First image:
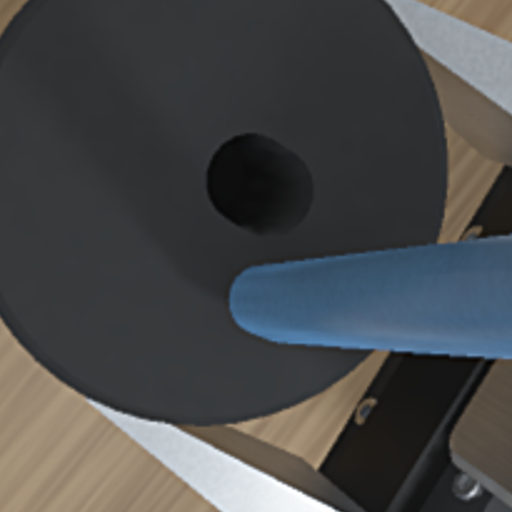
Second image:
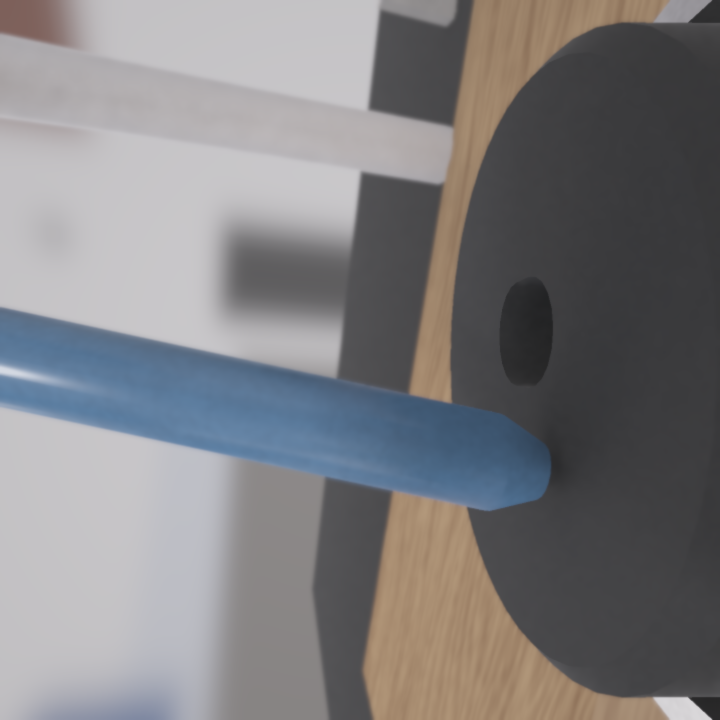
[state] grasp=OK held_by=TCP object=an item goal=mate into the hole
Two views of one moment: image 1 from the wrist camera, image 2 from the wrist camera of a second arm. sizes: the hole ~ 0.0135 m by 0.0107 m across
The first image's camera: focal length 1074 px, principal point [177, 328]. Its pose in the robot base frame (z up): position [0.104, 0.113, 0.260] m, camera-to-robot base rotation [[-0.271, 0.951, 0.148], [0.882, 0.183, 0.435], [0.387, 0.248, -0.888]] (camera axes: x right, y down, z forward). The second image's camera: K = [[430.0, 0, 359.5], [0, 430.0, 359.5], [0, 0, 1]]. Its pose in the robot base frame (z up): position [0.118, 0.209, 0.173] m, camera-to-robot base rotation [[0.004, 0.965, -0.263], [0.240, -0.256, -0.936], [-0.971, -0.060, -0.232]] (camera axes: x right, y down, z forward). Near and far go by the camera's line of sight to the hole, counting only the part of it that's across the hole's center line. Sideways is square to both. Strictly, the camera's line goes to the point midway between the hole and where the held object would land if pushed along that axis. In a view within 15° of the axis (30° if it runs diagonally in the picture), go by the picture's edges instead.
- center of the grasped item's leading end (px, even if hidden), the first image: [260, 304]
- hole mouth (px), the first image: [260, 185]
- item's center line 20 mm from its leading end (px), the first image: [329, 302]
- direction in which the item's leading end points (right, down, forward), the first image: [-0.28, -0.01, 0.96]
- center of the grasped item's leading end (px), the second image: [532, 469]
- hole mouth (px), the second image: [522, 333]
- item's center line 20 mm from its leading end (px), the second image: [299, 419]
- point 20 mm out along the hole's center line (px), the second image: [322, 333]
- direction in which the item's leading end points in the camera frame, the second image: [0.98, 0.21, 0.01]
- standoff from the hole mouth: 2 mm
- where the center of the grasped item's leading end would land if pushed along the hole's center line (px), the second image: [553, 469]
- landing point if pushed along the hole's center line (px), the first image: [256, 301]
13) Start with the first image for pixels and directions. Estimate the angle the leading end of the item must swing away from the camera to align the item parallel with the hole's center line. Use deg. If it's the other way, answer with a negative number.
1
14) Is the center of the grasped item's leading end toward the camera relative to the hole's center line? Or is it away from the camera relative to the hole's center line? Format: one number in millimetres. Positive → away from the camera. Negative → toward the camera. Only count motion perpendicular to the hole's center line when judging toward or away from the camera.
6
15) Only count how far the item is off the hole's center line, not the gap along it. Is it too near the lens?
No
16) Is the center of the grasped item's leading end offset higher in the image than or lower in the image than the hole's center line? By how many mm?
12 mm lower
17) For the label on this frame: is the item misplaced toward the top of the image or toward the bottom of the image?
Bottom
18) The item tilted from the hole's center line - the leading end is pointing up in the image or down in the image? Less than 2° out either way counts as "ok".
down
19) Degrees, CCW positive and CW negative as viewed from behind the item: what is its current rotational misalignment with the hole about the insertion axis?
9°
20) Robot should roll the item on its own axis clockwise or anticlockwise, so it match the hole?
clockwise
